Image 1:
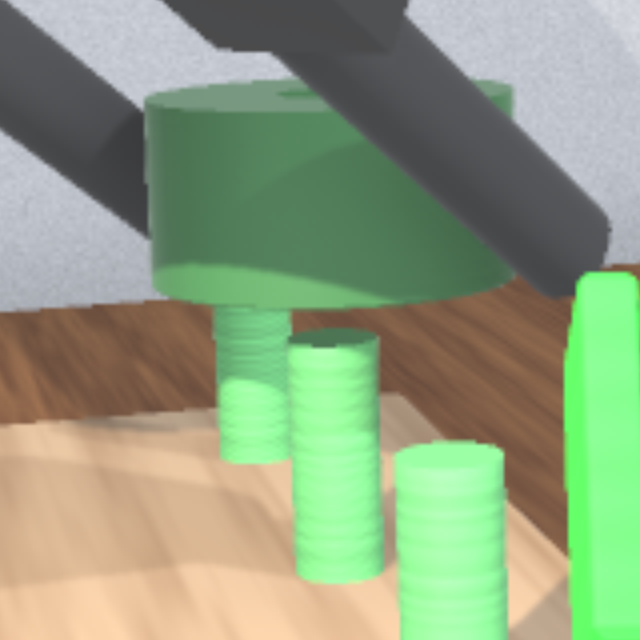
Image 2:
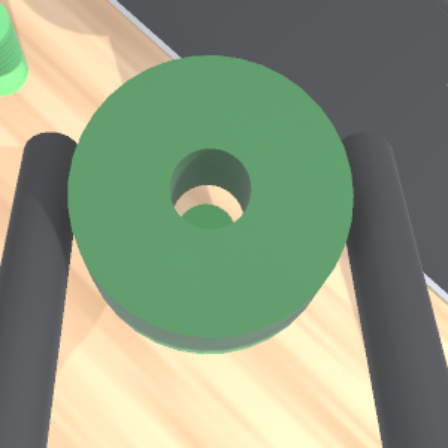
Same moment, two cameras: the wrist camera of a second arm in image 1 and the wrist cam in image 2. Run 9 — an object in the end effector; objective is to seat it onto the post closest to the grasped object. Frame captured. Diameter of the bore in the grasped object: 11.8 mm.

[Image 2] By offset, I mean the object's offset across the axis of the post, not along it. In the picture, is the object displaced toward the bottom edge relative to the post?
No

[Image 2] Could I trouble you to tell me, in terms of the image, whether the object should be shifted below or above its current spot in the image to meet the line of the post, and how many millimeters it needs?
Below, 0.9 mm
